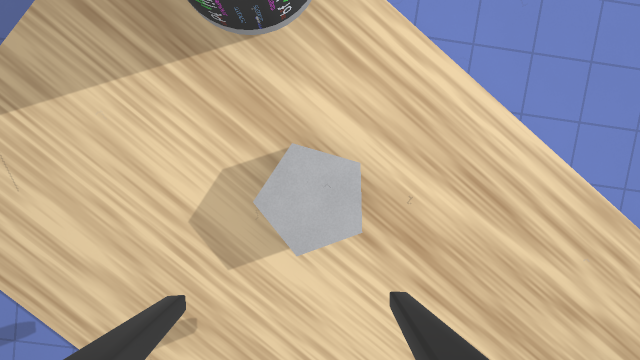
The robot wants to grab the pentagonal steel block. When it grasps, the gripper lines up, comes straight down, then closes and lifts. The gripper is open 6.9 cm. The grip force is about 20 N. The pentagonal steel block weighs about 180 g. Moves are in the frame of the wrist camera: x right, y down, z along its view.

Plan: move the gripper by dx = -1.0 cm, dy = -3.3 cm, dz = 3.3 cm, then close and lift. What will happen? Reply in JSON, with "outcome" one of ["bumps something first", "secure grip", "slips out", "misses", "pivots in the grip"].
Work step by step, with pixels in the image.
Open fingertips: [199, 198] and [349, 196]
Their height above the table: 0.3 cm
Way in: a finger hits the pentagonal steel block at [359, 206].
Answer: {"outcome": "bumps something first"}
